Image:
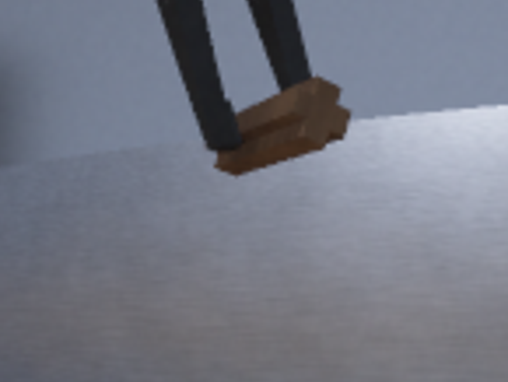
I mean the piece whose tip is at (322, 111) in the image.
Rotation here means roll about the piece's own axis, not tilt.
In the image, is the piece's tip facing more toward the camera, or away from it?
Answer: Toward
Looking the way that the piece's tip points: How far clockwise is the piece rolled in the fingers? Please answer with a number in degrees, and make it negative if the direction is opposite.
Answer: -26
